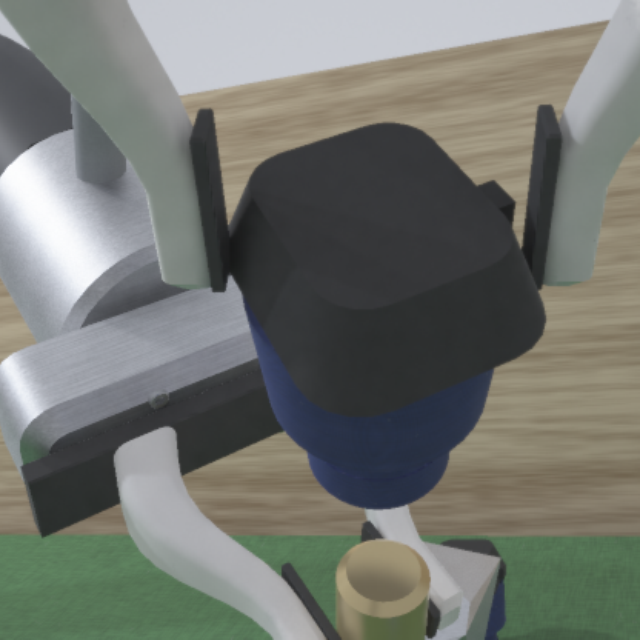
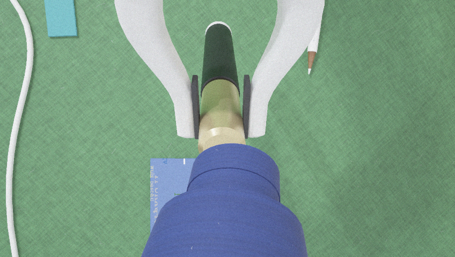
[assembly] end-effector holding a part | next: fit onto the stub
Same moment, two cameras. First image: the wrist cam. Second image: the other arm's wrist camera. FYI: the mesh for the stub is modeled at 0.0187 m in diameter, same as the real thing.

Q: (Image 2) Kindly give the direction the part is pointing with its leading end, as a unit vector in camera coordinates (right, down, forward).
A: [0.10, -0.64, 0.76]
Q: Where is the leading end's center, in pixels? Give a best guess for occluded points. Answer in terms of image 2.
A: (235,174)
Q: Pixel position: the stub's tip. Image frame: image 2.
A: (222,150)
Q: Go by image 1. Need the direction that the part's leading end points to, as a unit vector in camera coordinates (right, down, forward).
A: [0.02, 0.71, 0.70]
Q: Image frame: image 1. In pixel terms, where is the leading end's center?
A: (378,447)
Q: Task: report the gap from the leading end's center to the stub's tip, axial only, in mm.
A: 24.3
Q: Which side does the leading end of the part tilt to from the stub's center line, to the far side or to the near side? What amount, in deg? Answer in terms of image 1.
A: 10.9 degrees to the far side
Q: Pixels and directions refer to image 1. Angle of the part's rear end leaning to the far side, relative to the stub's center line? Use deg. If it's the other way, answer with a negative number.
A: -10.9
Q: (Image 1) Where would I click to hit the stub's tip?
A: (383,570)
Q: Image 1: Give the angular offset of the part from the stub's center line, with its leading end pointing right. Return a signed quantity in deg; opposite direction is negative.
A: 1.3
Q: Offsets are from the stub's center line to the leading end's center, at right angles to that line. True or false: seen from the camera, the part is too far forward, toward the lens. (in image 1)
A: False
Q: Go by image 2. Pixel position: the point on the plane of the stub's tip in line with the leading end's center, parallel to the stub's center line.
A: (232,132)
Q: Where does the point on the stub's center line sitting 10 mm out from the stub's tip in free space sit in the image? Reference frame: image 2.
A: (222,166)
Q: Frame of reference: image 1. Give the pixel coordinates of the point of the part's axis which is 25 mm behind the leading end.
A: (377,363)
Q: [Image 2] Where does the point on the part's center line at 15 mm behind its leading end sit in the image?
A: (231,215)
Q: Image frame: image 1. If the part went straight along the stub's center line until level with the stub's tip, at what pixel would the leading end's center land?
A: (375,533)
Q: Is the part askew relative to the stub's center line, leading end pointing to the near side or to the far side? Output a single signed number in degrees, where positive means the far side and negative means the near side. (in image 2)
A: -7.7
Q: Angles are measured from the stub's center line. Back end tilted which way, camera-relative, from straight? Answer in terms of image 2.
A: Away from the camera.
